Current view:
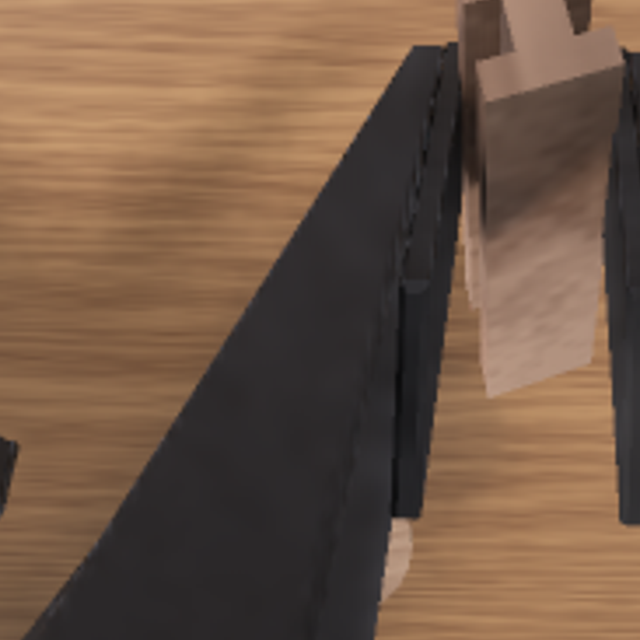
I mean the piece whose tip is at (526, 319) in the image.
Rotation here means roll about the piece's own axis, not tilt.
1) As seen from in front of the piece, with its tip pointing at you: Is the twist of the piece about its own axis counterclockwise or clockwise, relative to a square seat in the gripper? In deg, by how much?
clockwise, 17°
